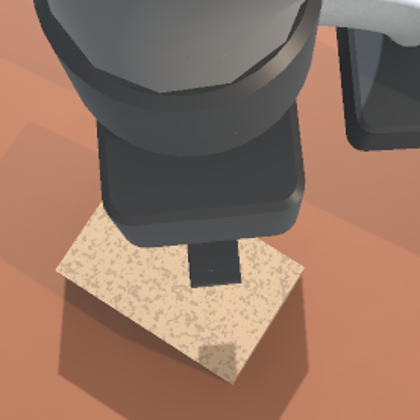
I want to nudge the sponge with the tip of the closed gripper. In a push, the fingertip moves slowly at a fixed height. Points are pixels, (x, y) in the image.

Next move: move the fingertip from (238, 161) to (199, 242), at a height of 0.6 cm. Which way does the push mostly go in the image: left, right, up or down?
down

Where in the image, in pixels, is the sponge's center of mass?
(181, 272)

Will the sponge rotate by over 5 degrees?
No.
